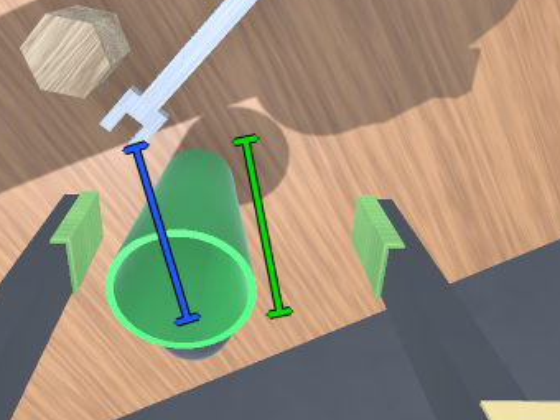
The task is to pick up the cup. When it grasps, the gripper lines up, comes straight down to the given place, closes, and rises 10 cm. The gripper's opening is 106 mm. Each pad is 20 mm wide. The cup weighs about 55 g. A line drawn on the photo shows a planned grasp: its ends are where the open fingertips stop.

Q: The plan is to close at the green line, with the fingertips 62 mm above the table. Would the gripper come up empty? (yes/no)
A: yes
